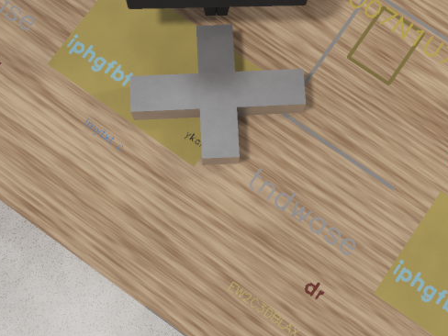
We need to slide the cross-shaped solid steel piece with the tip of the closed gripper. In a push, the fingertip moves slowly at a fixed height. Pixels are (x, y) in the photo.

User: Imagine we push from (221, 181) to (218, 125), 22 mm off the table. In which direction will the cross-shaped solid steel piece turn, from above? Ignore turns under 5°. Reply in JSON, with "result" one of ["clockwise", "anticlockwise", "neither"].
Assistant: {"result": "neither"}
